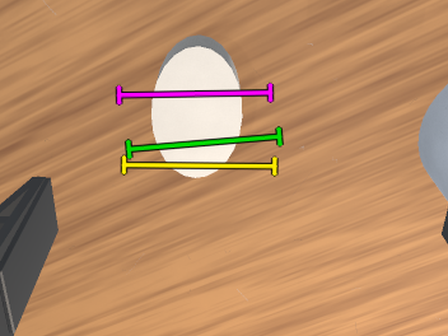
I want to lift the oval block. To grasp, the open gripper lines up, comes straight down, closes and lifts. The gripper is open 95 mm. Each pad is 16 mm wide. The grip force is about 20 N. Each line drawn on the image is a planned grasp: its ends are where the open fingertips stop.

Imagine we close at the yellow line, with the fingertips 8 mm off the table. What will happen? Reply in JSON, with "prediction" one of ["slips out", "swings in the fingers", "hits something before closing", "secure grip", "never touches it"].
{"prediction": "slips out"}
